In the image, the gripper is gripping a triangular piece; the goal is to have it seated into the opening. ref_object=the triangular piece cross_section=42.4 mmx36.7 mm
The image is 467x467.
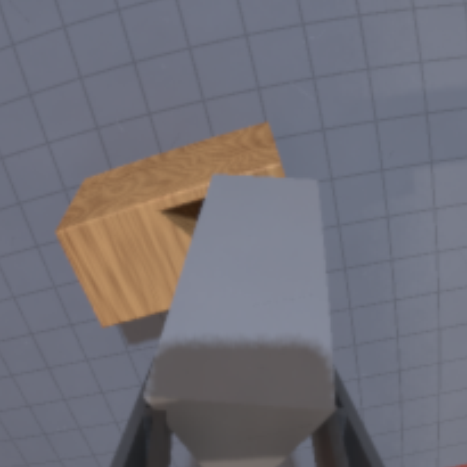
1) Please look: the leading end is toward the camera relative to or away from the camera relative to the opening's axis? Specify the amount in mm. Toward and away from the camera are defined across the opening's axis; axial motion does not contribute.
8.4 mm toward

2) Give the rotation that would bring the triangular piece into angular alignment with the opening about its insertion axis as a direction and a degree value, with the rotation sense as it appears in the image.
anticlockwise 17 deg

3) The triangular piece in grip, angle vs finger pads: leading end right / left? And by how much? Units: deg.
6 deg right

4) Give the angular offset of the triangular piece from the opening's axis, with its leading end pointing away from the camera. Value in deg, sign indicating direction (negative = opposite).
-1

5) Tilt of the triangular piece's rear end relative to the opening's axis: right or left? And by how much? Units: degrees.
6 deg left

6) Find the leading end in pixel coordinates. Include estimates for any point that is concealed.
[264, 203]

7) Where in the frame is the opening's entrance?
[218, 224]

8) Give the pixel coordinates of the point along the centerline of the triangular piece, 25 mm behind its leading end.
[261, 230]

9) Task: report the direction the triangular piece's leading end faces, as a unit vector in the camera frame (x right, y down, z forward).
[0.11, -0.63, 0.77]

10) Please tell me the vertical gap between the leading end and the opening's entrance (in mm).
2.1

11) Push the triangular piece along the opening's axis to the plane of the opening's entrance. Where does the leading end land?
[263, 201]
